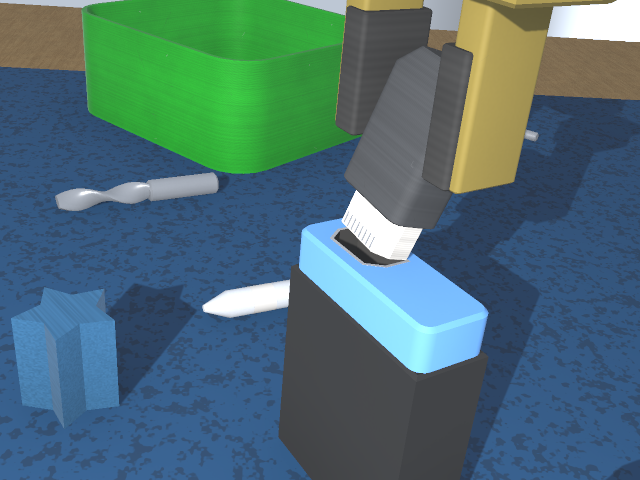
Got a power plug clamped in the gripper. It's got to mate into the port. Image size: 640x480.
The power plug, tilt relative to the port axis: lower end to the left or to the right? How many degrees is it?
17° left

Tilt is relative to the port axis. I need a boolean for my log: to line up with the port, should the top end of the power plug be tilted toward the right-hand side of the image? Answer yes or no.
no

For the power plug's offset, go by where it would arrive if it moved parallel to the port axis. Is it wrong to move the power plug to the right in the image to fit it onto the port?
Yes

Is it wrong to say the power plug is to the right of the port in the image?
No

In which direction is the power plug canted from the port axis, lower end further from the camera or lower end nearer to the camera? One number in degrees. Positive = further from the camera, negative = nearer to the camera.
-5

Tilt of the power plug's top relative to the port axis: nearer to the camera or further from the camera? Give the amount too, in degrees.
5° further
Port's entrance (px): x=365, y=246
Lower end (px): x=369, y=237
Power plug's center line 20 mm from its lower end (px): x=402, y=173
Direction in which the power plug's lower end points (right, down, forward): [-0.38, 0.83, 0.41]
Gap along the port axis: 2.8 mm
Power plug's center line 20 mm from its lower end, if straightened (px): x=378, y=168
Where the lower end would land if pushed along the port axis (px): x=368, y=247
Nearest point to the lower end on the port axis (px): x=366, y=237
